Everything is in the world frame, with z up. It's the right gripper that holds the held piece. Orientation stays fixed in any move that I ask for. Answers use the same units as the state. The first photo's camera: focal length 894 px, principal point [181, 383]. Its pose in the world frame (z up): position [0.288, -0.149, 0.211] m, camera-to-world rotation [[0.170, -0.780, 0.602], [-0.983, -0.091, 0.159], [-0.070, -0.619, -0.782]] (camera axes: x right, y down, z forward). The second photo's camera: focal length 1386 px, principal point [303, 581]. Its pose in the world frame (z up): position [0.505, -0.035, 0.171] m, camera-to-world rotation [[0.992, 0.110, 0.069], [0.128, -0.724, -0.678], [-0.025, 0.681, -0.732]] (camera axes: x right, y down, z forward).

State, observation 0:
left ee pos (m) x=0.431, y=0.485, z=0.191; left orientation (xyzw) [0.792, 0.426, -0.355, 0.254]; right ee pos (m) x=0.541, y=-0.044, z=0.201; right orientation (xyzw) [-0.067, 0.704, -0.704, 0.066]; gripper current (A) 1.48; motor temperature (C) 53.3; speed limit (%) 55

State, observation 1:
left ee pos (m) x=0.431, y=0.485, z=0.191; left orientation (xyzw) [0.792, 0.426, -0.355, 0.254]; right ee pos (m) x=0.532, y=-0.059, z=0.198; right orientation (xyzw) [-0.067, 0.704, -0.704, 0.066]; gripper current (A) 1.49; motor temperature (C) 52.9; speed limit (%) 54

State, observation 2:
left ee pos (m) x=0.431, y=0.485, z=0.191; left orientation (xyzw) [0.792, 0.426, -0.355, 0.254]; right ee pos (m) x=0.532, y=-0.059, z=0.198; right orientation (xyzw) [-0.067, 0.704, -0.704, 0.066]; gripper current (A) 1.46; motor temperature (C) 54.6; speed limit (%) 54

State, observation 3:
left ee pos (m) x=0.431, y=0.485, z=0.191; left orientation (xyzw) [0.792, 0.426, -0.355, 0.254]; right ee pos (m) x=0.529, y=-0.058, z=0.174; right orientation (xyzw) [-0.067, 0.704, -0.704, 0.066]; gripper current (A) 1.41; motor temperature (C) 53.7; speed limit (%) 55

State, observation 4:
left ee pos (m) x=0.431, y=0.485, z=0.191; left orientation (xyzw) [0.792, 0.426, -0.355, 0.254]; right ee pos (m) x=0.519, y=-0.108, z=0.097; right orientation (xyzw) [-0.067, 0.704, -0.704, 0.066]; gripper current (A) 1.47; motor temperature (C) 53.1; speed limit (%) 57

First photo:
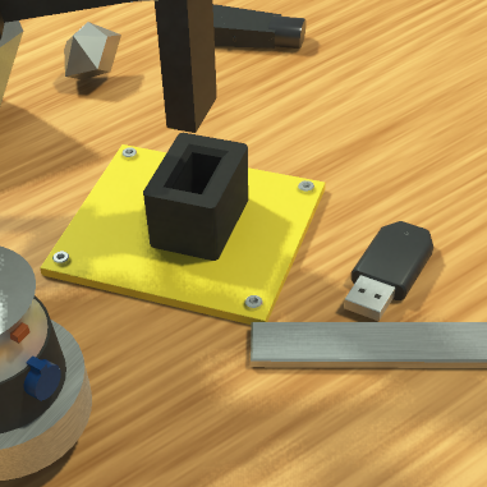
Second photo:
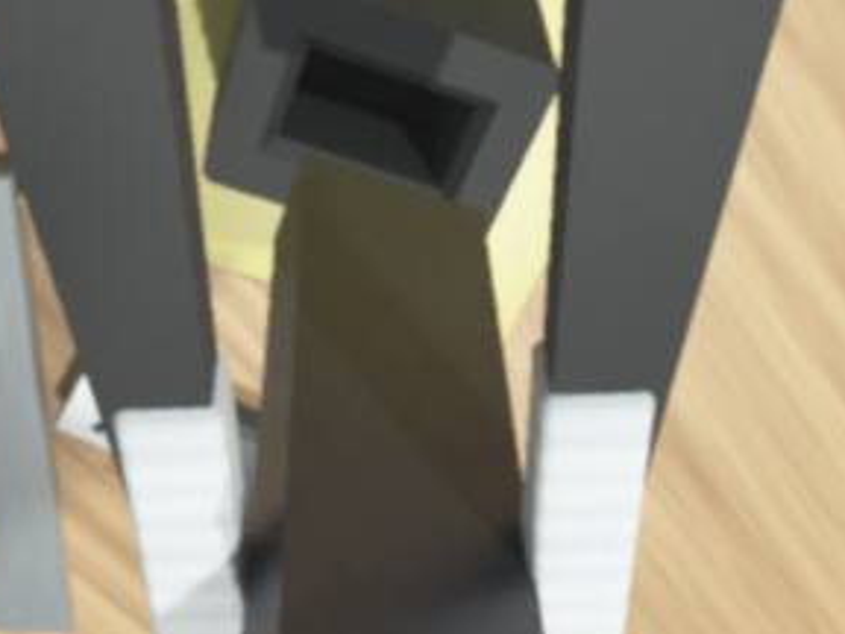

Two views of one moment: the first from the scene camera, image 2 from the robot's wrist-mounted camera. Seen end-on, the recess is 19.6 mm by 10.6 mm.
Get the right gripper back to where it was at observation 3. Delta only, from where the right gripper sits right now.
x=0.010, y=0.050, z=0.077
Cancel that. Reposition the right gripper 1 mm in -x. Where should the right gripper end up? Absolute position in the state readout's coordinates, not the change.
x=0.518, y=-0.108, z=0.097
